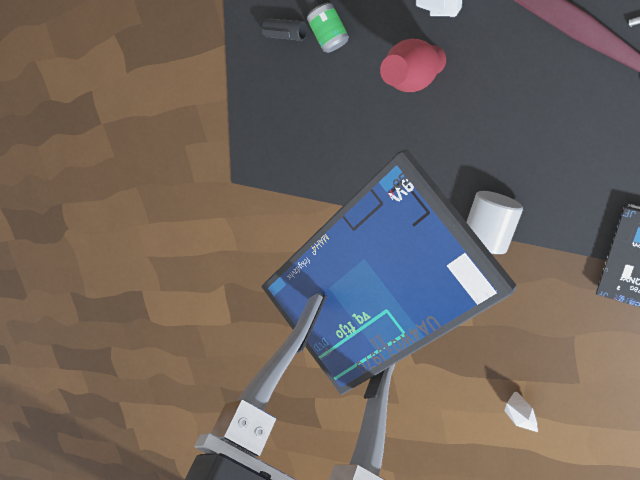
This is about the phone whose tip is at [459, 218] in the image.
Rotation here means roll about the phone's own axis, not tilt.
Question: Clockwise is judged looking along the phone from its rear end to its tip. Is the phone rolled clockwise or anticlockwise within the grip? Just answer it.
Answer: Anticlockwise
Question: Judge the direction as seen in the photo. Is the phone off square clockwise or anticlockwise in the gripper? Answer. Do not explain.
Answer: Clockwise
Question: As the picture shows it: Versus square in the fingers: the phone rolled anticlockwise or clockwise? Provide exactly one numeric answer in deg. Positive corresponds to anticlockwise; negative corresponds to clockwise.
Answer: -28
